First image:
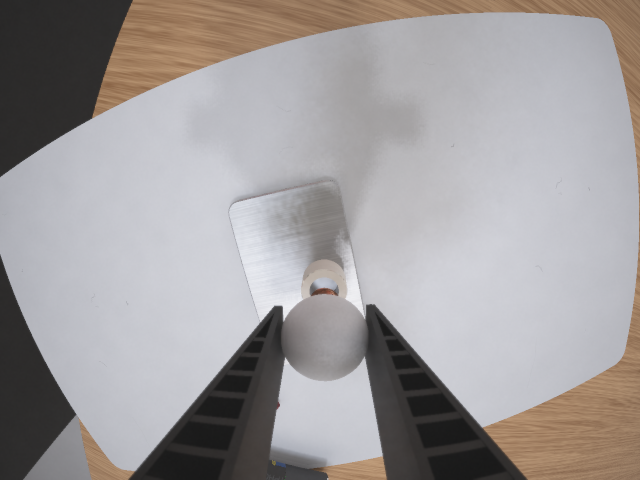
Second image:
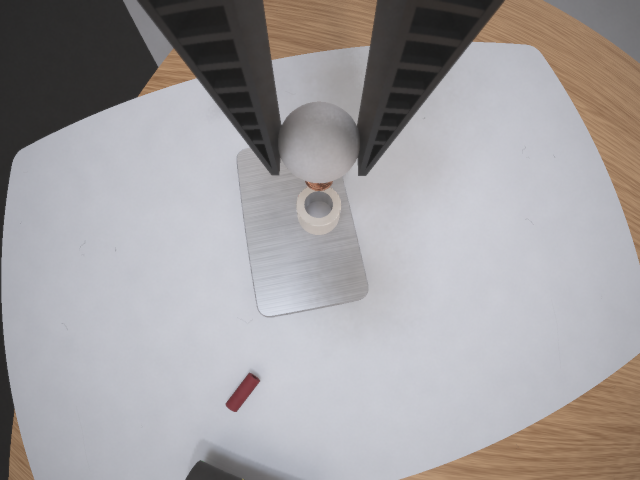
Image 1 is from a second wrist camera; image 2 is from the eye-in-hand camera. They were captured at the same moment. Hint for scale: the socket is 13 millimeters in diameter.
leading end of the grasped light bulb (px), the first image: (324, 301)
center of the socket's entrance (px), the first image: (324, 291)
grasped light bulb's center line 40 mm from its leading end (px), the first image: (325, 360)
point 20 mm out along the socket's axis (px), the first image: (324, 310)
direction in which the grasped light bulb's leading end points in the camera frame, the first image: [0.01, -0.23, 0.97]
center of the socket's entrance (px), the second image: (318, 204)
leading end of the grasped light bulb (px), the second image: (318, 178)
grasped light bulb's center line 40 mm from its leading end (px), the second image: (319, 120)
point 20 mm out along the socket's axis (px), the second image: (318, 186)
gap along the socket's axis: 19.3 mm
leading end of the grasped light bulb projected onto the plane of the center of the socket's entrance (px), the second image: (318, 196)
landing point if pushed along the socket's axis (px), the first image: (324, 283)
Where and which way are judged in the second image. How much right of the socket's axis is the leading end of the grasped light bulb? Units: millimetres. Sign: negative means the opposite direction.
0.1
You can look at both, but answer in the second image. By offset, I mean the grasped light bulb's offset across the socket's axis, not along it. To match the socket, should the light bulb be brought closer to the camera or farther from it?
Closer
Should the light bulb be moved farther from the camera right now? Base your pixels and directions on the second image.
No
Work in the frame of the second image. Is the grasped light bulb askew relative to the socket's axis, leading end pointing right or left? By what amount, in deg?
0°
